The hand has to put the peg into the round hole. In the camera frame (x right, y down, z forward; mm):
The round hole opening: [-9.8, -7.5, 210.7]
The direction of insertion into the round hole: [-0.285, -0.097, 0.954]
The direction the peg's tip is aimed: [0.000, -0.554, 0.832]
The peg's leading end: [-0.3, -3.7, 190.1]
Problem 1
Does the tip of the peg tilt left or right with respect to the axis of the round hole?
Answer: right
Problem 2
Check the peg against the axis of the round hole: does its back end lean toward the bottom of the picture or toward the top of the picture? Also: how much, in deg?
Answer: down, 28°
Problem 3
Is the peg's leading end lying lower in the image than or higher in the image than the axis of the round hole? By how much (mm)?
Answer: lower, 1.8 mm
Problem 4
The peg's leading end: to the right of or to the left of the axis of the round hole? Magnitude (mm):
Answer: right, 3.1 mm
